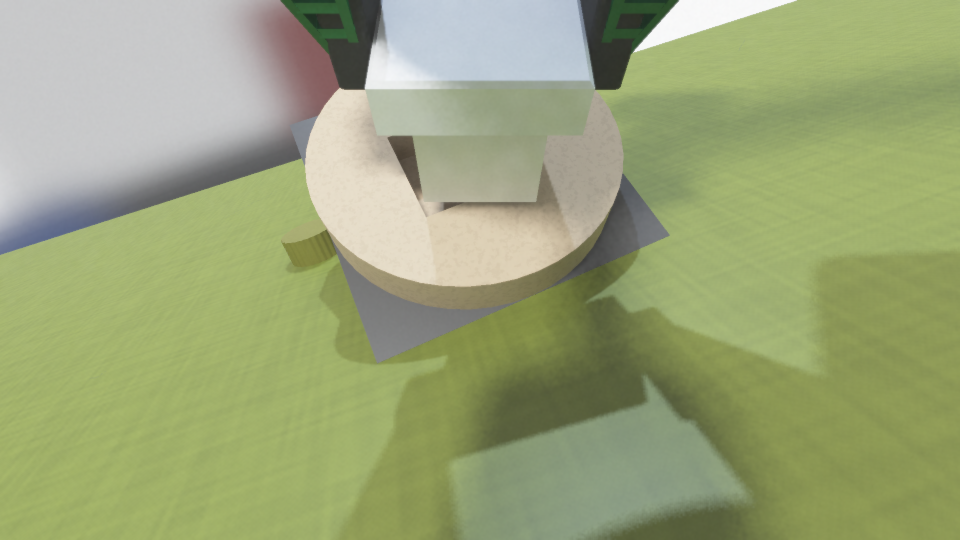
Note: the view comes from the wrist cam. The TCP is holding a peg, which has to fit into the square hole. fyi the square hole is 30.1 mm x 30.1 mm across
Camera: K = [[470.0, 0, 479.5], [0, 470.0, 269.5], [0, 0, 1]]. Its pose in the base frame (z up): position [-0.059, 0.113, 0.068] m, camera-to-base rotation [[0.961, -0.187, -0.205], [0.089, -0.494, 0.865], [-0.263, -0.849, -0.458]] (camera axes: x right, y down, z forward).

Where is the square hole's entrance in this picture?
(456, 157)
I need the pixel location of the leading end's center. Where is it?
(479, 159)
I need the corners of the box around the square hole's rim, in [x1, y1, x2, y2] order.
[387, 104, 528, 217]
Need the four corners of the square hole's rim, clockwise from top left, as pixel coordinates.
(387, 137), (482, 104), (528, 177), (426, 217)
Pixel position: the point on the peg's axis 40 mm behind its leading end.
(479, 21)
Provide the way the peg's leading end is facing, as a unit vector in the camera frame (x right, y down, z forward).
[0.00, 0.48, 0.88]
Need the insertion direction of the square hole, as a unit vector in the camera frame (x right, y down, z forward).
[0.01, 0.45, 0.89]
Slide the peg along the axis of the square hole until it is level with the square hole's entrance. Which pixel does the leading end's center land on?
(480, 163)
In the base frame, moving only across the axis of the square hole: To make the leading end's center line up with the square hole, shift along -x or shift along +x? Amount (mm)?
-x, 6.3 mm
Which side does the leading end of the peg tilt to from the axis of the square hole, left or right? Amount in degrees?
left, 1°
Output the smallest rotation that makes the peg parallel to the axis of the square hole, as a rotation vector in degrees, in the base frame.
[1, 0, -1]
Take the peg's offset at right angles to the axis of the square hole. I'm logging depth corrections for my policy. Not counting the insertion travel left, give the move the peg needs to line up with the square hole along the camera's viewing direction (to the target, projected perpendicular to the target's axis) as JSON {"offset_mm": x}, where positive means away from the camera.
{"offset_mm": 2.8}
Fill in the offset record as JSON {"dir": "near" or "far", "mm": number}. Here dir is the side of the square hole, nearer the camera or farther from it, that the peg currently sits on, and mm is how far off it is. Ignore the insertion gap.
{"dir": "near", "mm": 2.8}
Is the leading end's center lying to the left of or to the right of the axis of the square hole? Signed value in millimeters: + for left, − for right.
-6.6
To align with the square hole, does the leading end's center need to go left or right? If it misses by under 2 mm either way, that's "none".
left
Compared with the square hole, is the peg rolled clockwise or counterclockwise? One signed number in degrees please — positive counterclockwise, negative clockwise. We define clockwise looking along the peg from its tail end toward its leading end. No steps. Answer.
-25
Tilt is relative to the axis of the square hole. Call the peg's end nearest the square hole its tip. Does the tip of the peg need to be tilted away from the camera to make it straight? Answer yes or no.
yes
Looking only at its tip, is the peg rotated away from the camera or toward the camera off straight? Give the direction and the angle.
Toward the camera, 2°
